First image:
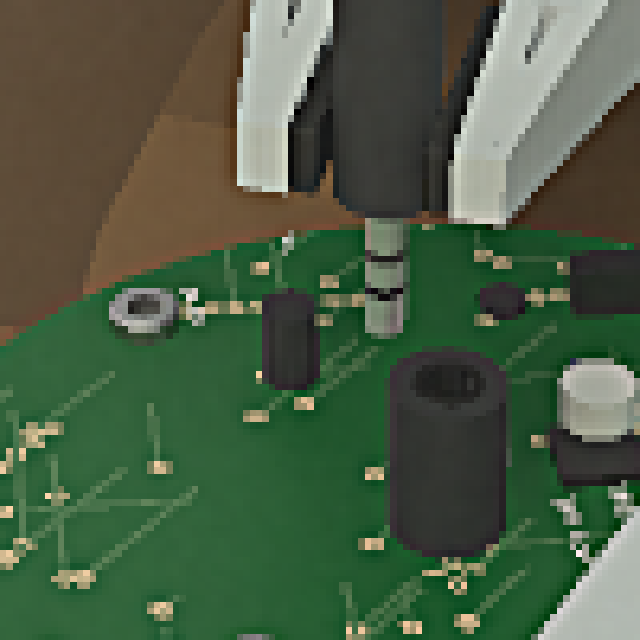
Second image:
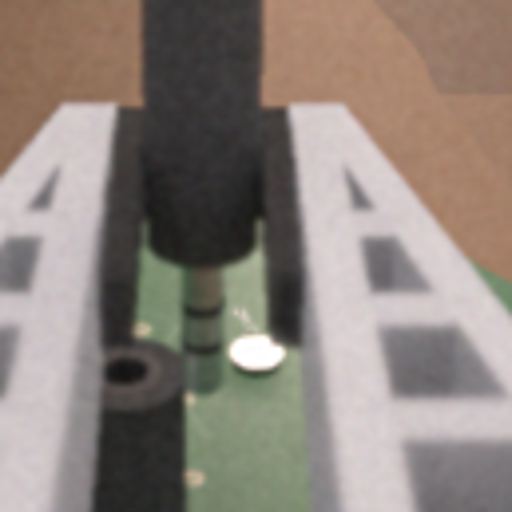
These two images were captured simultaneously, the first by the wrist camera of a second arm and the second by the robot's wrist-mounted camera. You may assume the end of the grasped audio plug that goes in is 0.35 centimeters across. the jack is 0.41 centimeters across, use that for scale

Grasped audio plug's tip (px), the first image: (384, 328)
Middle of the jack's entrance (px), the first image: (448, 383)
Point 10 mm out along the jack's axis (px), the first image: (450, 284)
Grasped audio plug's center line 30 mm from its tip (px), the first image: (389, 20)
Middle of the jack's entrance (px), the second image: (125, 371)
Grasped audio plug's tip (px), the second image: (203, 386)
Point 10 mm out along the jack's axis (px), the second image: (122, 270)
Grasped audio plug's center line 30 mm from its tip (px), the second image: (202, 52)
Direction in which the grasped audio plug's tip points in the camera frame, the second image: [0.00, 0.92, 0.40]
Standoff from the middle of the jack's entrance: 1.6 mm
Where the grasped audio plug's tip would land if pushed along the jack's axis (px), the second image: (203, 402)
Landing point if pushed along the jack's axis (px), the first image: (384, 343)
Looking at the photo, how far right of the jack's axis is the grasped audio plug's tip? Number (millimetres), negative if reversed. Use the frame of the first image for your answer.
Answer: -5.5
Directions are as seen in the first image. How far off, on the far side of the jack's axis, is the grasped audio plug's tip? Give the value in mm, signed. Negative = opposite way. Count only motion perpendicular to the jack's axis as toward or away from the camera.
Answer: 5.3
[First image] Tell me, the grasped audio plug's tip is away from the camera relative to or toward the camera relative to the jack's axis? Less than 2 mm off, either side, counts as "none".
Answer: Away
